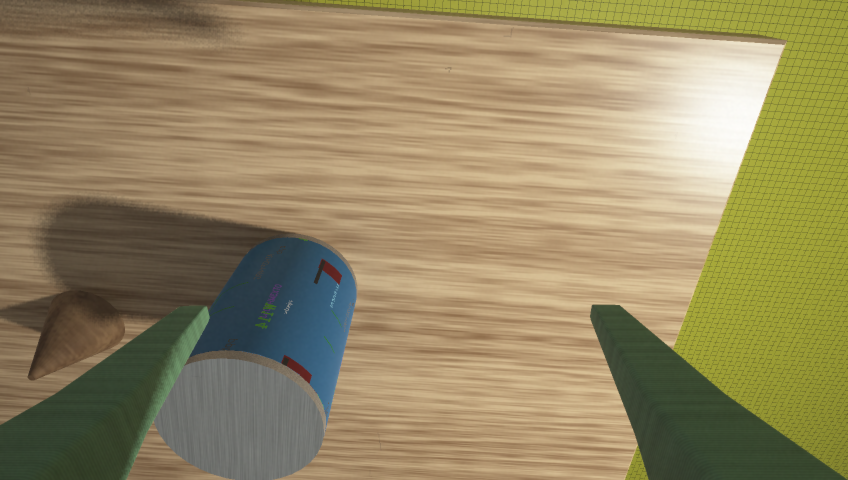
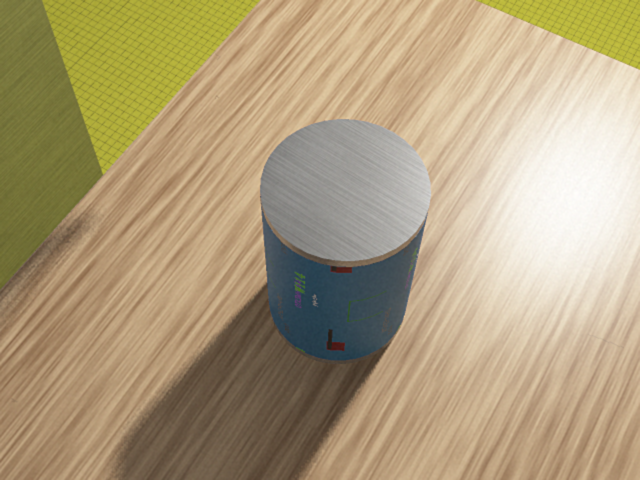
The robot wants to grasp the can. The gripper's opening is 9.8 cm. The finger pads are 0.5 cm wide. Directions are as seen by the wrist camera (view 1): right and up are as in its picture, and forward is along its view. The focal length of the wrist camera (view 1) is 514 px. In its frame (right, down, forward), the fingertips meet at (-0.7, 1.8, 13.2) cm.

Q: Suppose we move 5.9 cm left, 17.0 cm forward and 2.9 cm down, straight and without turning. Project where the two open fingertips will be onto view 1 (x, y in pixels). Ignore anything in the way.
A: (230, 320) and (396, 320)

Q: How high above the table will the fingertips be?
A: 2.5 cm

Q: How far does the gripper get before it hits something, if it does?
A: About 9.7 cm

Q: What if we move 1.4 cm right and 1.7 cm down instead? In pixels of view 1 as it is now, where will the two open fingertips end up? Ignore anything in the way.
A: (263, 378) and (646, 378)

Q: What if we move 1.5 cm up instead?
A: (208, 255) and (590, 253)

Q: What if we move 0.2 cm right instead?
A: (214, 312) and (597, 311)

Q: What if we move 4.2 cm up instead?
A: (208, 150) and (590, 146)

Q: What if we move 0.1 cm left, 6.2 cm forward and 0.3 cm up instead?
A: (273, 280) and (533, 279)

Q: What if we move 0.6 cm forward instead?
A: (217, 309) and (583, 308)
